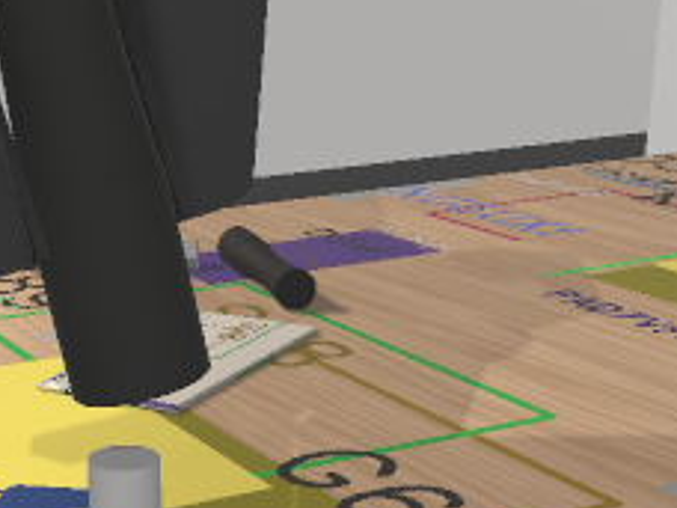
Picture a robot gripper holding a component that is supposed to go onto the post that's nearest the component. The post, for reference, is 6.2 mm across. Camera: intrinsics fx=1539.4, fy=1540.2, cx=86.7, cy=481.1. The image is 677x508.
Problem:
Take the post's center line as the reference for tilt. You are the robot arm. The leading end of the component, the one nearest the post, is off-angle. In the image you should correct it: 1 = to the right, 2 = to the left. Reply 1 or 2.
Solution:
2
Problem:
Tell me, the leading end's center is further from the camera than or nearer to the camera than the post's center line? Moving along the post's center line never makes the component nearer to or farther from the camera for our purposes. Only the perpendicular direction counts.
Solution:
further
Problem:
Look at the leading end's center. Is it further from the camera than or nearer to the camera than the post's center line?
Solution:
further
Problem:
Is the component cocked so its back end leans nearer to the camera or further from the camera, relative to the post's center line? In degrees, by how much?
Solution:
3 degrees further
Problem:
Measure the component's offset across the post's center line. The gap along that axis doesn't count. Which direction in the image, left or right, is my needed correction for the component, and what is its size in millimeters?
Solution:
Left, 1.7 mm
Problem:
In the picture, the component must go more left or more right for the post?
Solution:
More left
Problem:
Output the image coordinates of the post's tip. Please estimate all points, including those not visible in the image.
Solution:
[124, 457]
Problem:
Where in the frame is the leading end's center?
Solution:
[142, 383]
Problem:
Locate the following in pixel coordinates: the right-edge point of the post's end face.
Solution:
[160, 456]
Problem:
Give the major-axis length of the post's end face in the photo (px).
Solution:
73
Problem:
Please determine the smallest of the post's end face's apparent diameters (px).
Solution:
26
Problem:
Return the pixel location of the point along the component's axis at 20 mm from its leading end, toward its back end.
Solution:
[84, 150]
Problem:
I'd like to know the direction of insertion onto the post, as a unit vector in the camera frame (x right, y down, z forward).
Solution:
[0.03, 0.93, 0.36]
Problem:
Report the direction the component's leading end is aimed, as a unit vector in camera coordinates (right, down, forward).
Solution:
[0.24, 0.92, 0.30]
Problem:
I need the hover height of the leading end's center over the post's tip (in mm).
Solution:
5.8
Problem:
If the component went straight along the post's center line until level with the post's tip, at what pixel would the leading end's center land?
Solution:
[143, 448]
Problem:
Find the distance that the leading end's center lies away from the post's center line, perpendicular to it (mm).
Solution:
2.7
